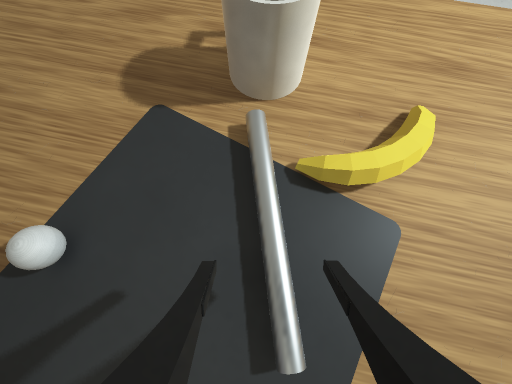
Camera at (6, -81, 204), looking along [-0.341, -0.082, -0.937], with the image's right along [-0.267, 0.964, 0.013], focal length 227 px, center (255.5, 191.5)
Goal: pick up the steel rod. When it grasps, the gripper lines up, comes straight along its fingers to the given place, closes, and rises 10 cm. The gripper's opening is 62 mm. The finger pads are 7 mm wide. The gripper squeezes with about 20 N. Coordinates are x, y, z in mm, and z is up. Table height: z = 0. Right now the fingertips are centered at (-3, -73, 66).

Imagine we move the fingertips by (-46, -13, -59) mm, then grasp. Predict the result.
It's held firmly, and lifts cleanly.
